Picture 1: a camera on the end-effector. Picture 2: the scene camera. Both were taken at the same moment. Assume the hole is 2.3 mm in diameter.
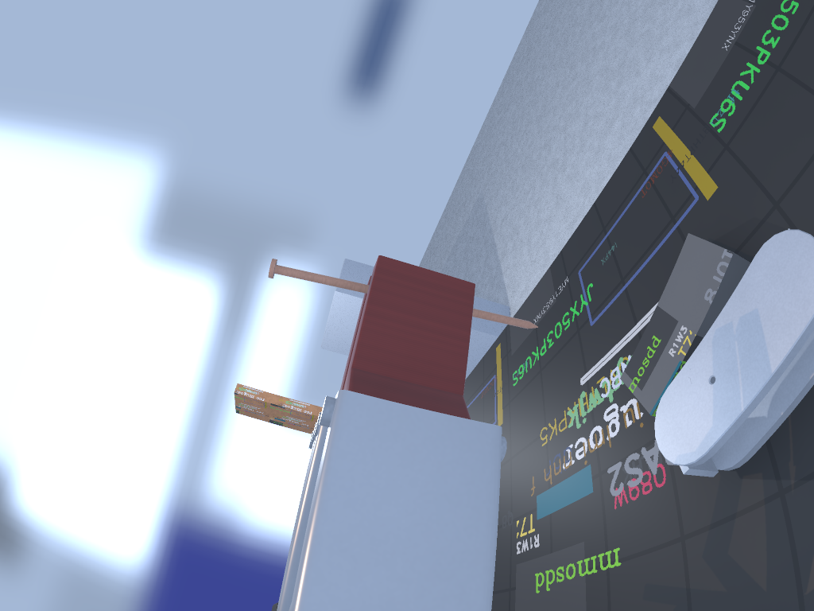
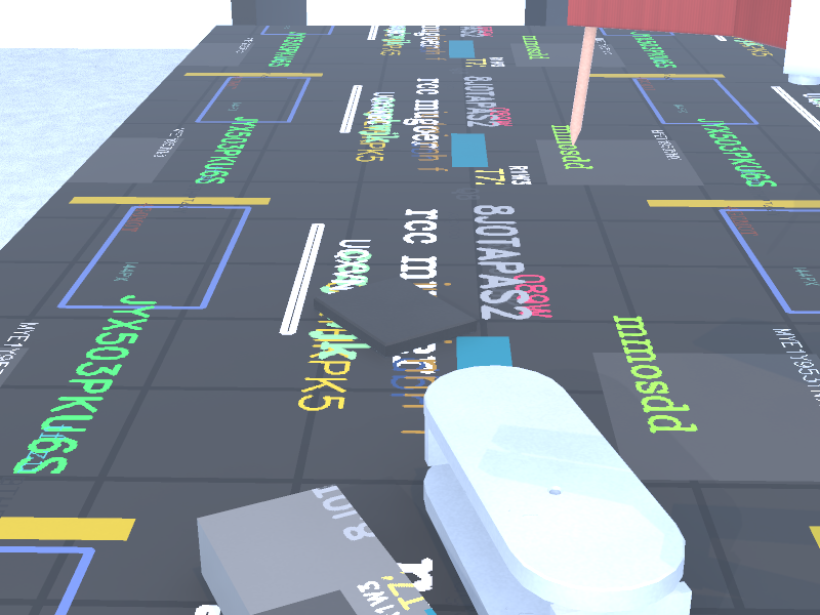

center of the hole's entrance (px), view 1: [712, 379]
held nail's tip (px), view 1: [537, 327]
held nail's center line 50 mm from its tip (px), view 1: [337, 282]
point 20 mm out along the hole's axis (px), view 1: [672, 367]
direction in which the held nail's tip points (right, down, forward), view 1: [0.95, 0.21, 0.23]
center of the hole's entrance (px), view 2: [555, 490]
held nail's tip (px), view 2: [572, 145]
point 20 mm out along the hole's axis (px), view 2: [560, 398]
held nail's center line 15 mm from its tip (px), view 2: [586, 56]
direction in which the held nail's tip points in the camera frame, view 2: [-0.10, 0.92, 0.38]
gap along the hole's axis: 68.3 mm
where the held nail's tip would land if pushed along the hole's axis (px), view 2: [554, 490]
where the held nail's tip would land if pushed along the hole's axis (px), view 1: [711, 379]

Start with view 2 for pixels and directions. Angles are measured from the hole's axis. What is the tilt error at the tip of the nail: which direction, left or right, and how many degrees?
Left, 6°

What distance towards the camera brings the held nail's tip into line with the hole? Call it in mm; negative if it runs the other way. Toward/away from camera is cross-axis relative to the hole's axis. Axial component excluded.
-0.1

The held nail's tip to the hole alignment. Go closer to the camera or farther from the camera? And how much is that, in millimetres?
farther, 0.1 mm

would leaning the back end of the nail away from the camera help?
no

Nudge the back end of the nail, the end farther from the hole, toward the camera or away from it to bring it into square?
Toward the camera
